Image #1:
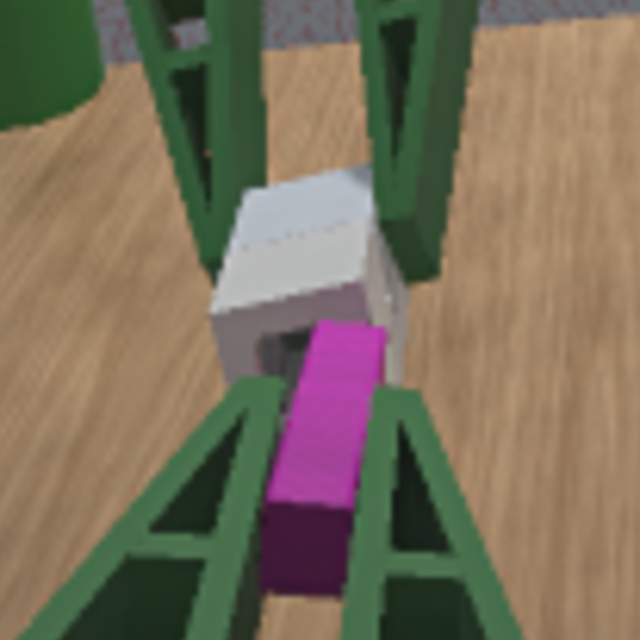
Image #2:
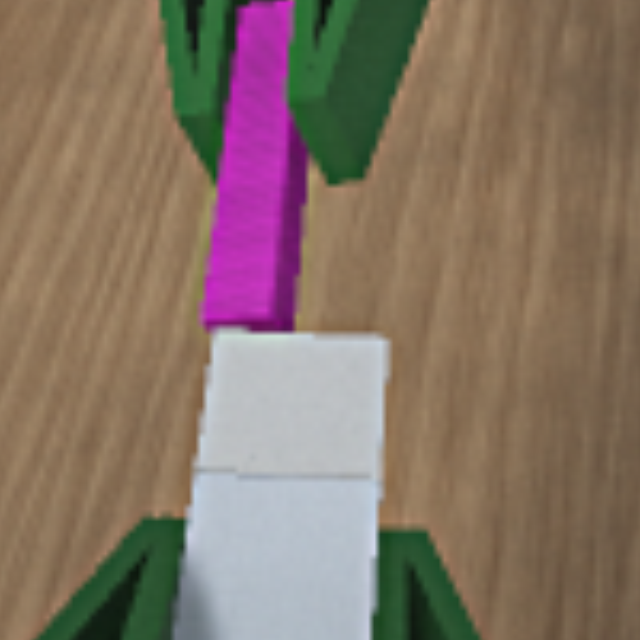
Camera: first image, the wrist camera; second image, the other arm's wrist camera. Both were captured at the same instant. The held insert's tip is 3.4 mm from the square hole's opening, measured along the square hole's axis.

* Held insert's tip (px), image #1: [349, 360]
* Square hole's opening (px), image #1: [303, 372]
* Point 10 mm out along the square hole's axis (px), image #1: [292, 428]
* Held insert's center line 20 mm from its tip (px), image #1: [327, 454]
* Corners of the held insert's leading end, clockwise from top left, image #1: [315, 319], [388, 325], [382, 401], [309, 395]
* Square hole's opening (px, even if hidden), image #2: [301, 379]
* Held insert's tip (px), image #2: [247, 334]
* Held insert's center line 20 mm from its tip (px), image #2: [266, 150]
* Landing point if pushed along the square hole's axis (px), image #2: [243, 366]
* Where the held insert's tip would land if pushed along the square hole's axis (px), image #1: [351, 342]
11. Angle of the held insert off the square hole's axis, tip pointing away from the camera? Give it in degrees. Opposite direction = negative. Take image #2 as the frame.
7
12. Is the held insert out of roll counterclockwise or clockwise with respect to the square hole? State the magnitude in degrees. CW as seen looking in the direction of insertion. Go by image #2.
17 deg clockwise
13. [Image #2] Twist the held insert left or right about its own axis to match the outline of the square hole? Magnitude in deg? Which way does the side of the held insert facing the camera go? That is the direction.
17 deg right
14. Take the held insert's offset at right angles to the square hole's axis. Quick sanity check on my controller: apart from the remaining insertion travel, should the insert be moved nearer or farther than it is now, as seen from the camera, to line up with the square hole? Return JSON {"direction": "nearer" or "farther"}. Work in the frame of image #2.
{"direction": "farther"}
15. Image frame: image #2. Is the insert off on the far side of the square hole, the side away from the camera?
No
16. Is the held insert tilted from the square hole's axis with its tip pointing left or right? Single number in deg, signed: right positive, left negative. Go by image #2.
1
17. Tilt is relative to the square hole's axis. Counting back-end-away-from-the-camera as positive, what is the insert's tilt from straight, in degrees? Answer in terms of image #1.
-6 degrees
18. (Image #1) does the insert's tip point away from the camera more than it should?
yes
